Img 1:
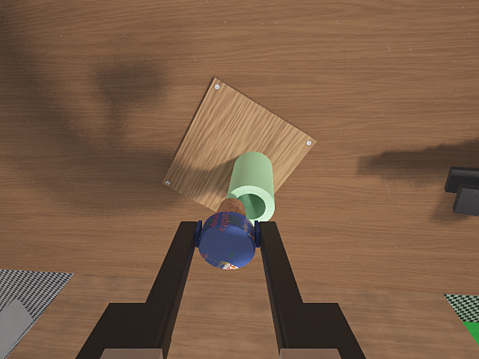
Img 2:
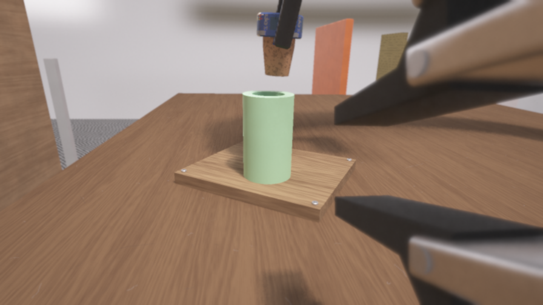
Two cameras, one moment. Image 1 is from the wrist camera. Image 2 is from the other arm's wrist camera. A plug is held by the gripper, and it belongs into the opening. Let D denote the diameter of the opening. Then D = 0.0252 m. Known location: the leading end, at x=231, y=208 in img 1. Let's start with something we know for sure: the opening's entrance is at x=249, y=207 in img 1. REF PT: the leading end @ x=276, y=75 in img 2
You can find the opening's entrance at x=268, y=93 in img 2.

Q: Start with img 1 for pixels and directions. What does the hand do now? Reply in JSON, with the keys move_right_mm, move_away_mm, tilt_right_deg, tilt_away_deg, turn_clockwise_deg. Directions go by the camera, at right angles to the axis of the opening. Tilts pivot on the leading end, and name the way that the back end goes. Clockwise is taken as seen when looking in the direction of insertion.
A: {"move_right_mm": 13.3, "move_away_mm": 5.5, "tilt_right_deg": -2, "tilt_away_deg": 2, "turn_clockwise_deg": 0}
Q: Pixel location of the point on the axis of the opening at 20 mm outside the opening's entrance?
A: x=248, y=223
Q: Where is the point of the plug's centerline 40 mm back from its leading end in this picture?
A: x=226, y=245
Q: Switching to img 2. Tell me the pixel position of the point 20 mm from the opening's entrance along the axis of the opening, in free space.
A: x=268, y=66
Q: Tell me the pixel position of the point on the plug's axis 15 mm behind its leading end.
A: x=278, y=55
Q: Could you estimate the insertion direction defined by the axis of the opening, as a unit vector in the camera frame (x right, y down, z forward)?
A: [-0.02, 0.95, 0.33]
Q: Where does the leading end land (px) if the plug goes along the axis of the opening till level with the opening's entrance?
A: x=276, y=91
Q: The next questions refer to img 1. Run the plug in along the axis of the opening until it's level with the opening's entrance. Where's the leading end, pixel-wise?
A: x=233, y=198
